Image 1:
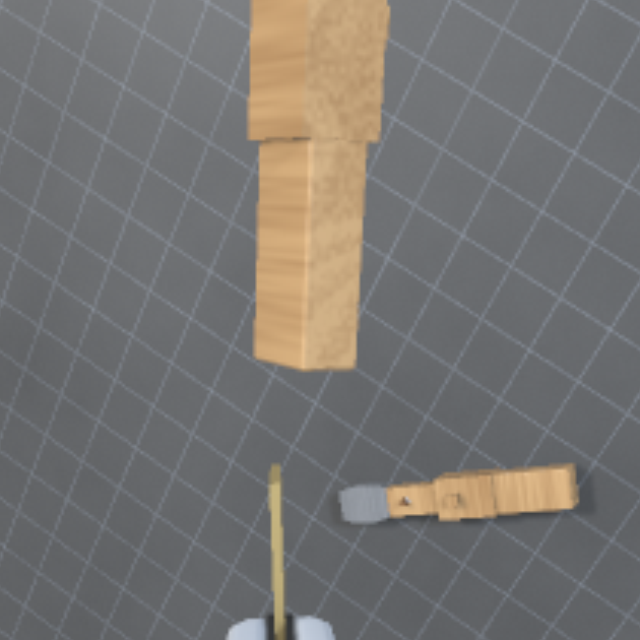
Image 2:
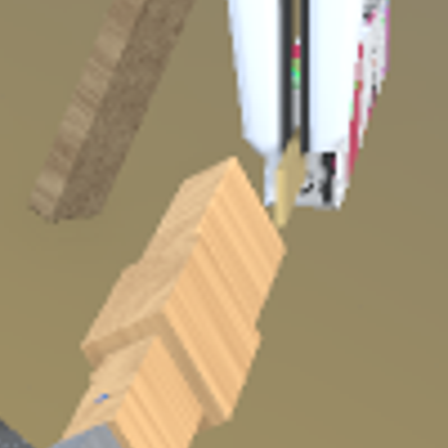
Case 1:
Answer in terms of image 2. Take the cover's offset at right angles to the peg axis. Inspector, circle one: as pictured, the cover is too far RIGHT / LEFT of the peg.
Left
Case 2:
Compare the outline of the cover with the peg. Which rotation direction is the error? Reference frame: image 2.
Counterclockwise
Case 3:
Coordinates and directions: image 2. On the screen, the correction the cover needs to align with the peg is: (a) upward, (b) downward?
(b) downward
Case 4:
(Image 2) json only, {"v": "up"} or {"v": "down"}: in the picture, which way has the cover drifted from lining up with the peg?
{"v": "up"}
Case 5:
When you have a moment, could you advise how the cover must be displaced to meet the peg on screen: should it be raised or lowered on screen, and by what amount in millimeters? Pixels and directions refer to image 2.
Lowered, 0.9 mm
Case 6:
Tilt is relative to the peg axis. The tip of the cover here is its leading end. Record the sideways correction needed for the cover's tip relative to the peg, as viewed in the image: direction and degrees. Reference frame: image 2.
Left, 3.5°
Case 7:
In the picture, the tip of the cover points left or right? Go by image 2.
right
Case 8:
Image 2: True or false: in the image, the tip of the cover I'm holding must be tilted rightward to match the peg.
False
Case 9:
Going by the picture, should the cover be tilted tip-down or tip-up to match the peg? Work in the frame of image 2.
tip-down
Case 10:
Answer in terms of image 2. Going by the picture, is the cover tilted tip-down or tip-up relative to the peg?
tip-up
